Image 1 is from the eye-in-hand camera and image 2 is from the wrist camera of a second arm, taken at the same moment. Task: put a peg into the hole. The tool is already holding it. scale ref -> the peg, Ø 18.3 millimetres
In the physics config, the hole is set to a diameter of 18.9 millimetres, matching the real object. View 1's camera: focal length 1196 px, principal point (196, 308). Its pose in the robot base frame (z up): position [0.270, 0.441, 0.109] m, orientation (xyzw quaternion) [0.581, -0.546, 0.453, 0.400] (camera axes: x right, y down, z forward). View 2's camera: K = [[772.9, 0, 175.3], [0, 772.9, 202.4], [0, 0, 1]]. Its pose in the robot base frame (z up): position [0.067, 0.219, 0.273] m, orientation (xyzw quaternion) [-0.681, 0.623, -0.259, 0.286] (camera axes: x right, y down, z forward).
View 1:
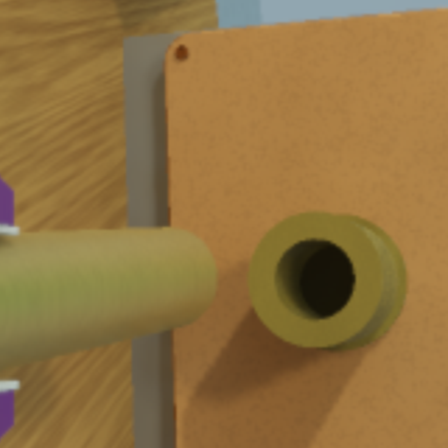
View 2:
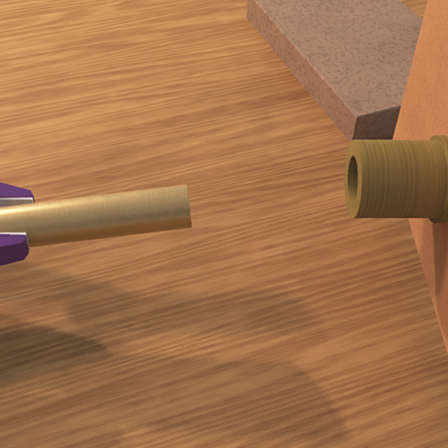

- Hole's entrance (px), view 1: (314, 279)
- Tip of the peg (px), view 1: (170, 277)
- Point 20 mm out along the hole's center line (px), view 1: (298, 277)
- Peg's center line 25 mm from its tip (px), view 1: (111, 285)
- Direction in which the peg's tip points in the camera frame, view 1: [0.36, -0.08, 0.93]
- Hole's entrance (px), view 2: (352, 179)
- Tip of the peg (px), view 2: (189, 206)
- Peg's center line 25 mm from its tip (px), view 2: (129, 213)
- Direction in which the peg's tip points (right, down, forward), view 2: [0.99, -0.12, -0.02]
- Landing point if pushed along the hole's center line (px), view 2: (347, 206)
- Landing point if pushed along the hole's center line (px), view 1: (251, 284)
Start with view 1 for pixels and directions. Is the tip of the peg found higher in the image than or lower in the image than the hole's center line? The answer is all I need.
Lower
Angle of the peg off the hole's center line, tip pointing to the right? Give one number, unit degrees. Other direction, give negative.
6
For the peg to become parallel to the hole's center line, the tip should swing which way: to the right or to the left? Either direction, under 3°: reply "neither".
Left
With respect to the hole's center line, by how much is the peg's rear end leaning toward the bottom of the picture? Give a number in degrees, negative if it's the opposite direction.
4
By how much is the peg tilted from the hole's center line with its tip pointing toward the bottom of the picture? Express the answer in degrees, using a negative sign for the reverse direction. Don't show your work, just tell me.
-4
